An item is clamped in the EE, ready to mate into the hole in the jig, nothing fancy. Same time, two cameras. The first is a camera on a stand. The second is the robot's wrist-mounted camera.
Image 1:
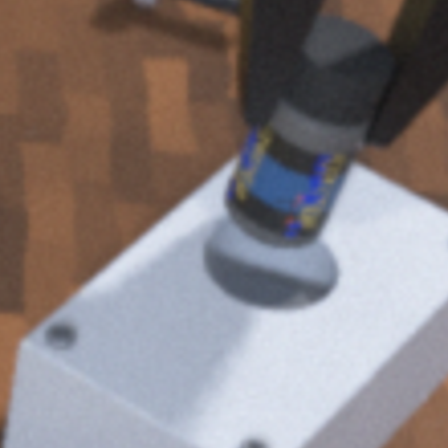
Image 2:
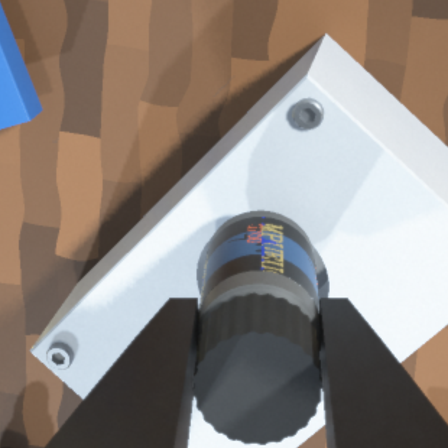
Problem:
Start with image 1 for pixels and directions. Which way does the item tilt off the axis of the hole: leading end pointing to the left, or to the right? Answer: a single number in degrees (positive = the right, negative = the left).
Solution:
-9

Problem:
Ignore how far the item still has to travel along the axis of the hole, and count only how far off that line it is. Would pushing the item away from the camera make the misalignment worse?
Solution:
Yes

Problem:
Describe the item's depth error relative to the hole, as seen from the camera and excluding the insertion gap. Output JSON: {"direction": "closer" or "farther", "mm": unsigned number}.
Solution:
{"direction": "farther", "mm": 8}

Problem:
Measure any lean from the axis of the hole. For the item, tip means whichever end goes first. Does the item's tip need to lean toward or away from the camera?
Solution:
It needs to lean away from the camera.

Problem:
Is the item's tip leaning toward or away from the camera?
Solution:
It's leaning toward the camera.

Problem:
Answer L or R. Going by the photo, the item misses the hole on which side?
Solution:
L

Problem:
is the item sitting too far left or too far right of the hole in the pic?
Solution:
too far left
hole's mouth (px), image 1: [271, 263]
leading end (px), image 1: [270, 219]
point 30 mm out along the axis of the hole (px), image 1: [295, 149]
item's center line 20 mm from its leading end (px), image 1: [302, 144]
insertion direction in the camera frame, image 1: [-0.16, 0.81, 0.56]
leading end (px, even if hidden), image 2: [260, 255]
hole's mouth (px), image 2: [262, 281]
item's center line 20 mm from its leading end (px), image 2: [259, 306]
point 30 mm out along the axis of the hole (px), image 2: [232, 364]
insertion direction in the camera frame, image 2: [0.19, -0.27, 0.94]
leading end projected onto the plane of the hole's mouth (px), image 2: [264, 245]
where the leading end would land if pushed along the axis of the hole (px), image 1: [266, 235]

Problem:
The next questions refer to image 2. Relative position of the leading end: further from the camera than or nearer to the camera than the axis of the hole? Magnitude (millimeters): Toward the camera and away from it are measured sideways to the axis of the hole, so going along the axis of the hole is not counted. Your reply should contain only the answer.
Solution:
8 mm nearer

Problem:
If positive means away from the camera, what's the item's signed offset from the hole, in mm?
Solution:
-8 mm
